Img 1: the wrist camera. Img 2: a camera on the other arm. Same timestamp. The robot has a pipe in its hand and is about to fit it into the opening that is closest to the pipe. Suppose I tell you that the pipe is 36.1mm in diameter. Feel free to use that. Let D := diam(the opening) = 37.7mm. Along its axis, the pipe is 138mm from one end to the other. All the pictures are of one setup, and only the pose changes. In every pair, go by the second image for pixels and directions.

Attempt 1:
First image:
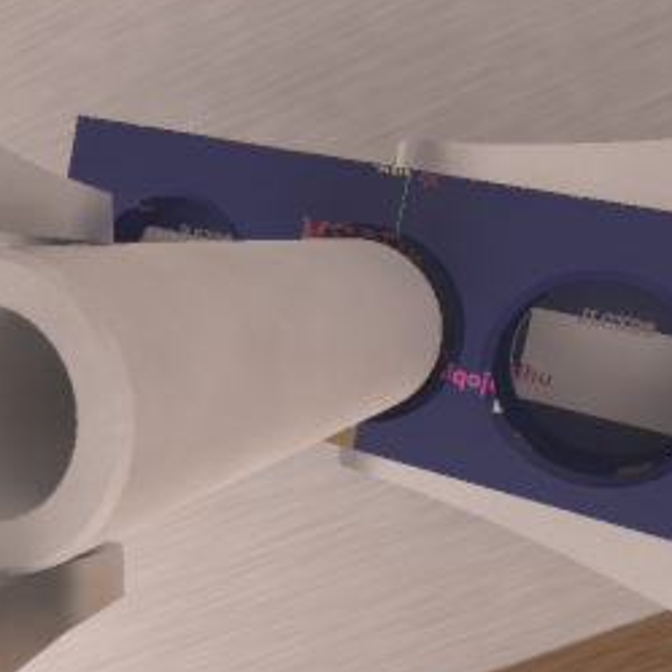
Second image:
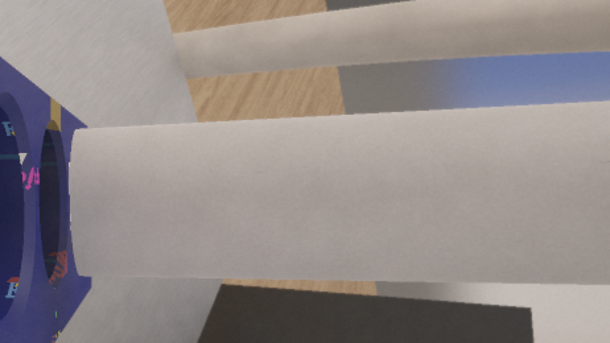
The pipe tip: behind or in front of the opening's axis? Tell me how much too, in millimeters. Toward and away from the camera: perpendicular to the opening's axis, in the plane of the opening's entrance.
Behind, 0.4 mm
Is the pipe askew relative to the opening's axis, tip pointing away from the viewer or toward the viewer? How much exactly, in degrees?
Toward, 1 deg

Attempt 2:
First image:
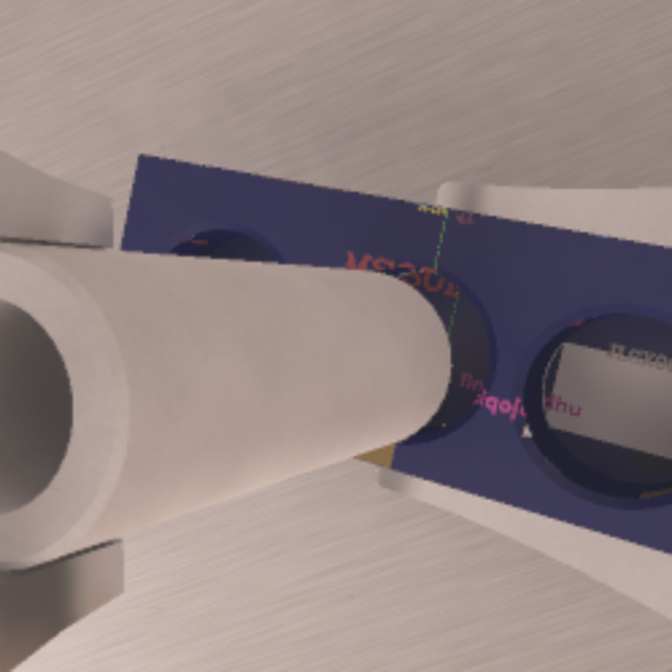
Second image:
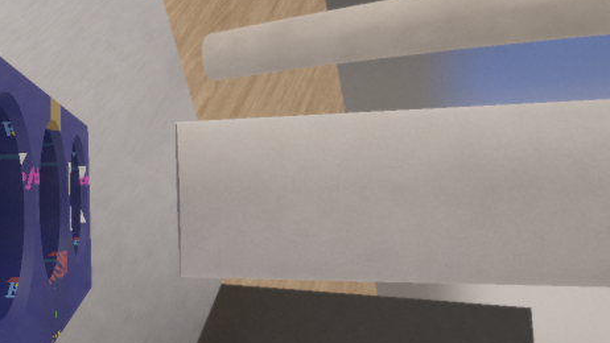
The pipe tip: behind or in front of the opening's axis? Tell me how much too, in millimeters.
In front, 0.3 mm
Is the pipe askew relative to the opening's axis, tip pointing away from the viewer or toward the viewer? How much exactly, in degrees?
Away, 1 deg

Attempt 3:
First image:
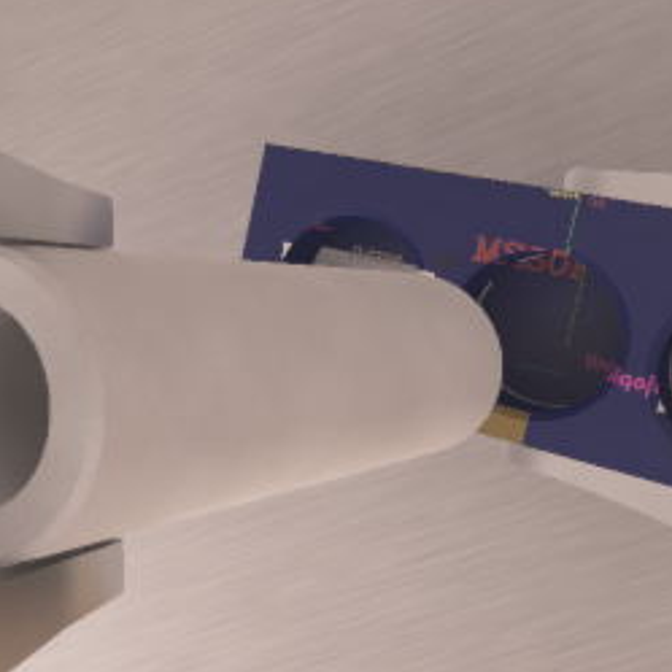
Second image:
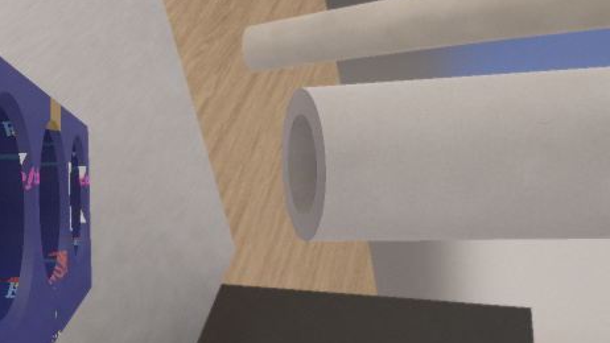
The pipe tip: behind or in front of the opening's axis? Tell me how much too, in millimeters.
Behind, 9.4 mm
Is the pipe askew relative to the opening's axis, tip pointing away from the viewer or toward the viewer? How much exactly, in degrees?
Toward, 3 deg

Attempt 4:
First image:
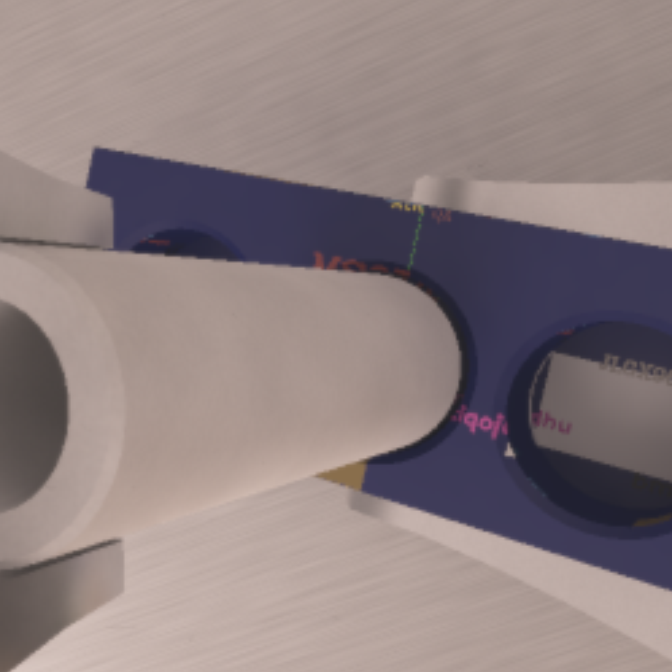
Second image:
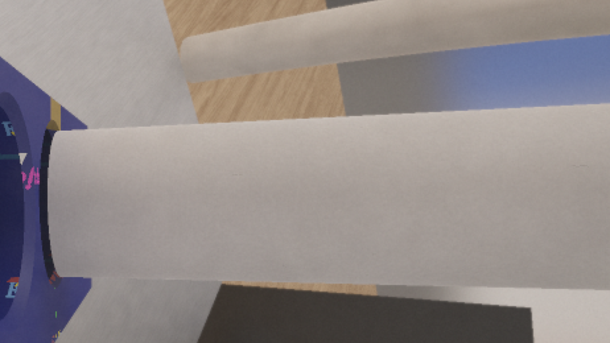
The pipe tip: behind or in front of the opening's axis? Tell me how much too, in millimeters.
0.0 mm
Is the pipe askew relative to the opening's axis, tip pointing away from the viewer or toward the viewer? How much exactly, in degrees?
0 deg
